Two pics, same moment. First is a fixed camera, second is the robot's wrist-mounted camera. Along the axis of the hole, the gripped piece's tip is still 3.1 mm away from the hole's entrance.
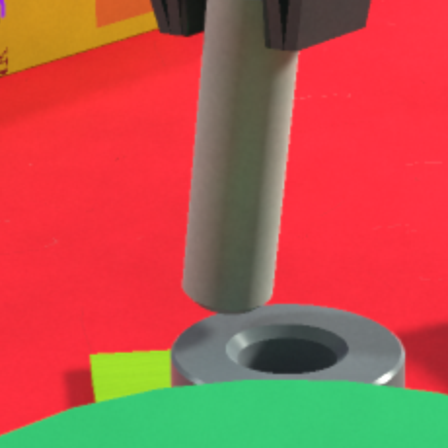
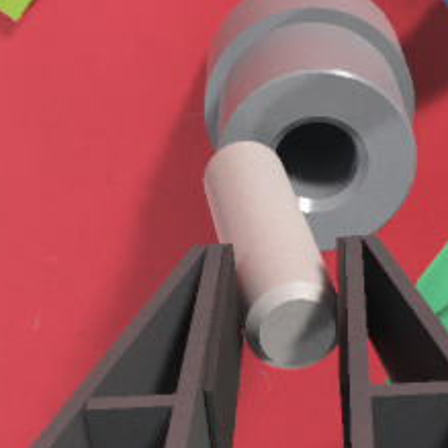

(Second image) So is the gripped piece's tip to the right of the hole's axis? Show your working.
Leading end at x=242, y=175, hole at x=316, y=165
Gap along the axis ≈ 3.1 mm
Pushed straight in, it lands at x=242, y=164
Its miss has a component of 73.9 px to the left
Scale that way ≈ 8.08 px/mm
Offset = 73.9 / 8.08 = 9.1 mm
Answer: no
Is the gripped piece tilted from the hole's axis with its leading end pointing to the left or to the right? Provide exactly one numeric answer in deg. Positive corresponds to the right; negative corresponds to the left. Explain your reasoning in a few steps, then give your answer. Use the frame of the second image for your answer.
Leading end at x=242, y=175
30 mm back along its center line: x=284, y=294
If it were straight, that would be at x=243, y=297
The difference has a component of 40.8 px to the right
At about 9.92 px/mm, that's 40.8 / 9.92 = 4.1 mm
Its rear end leans asin(4.1 / 30) = 8° that way, so its leading end points to the left
Answer: -8
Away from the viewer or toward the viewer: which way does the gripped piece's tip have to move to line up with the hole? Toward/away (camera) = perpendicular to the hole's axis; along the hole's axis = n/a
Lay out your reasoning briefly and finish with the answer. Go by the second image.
The second image: leading end at x=242, y=175, hole at x=316, y=165
The first image: leading end at x=226, y=298, hole at x=286, y=348
Let g be the gap along the axis, d the offset away from the second image's camera, and s the offset to the right in the second image
s ≈ -9.2 mm
In the second image it looks 0.0 mm out along the axis: 0.41 g + 0.91 d + 0.07 s = 0.0
In the first image it looks 5.4 mm out along the axis: 0.91 g - 0.32 d - 0.26 s = 5.4
Solving: g = 3.1 mm, d = -0.7 mm
Answer: away
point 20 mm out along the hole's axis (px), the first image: x=285, y=170
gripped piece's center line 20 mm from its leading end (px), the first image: x=242, y=130
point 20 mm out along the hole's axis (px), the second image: x=326, y=238
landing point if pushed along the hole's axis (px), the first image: x=226, y=323
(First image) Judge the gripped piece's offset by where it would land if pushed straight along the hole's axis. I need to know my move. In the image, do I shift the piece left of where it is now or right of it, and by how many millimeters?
Right of it, 6.4 mm
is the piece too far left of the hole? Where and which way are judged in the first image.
yes
